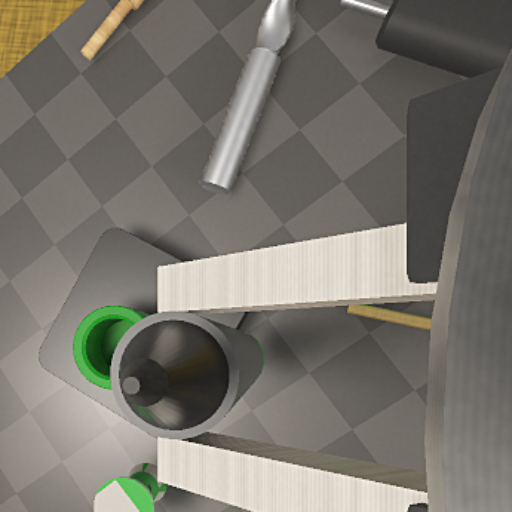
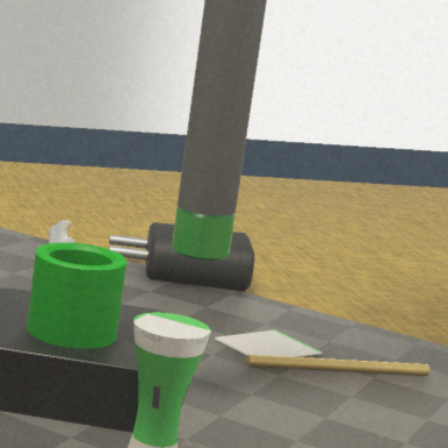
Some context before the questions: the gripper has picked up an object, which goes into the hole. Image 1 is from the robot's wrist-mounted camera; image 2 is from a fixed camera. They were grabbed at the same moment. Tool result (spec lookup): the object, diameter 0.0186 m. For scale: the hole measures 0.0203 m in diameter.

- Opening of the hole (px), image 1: [112, 347]
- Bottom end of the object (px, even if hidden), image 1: [234, 359]
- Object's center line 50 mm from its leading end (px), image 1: [220, 363]
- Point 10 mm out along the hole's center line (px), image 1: [105, 347]
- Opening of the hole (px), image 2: [81, 255]
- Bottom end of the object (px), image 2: [200, 252]
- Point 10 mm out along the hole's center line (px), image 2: [85, 224]
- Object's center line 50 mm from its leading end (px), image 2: [221, 99]
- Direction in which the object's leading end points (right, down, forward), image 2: [-0.07, 0.95, 0.30]
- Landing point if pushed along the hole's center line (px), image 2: [199, 257]
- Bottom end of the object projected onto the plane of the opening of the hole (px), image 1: [235, 359]
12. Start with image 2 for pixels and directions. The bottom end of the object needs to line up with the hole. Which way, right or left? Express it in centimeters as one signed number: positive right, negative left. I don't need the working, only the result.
-3.7
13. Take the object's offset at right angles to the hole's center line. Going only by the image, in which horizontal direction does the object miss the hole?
Rightward
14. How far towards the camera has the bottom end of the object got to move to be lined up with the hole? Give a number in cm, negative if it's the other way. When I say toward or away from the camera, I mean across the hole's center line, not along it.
1.7
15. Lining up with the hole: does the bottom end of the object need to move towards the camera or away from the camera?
Towards
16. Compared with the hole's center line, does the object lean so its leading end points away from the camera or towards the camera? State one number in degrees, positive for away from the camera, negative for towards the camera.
0
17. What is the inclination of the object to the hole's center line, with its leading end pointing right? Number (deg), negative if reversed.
1
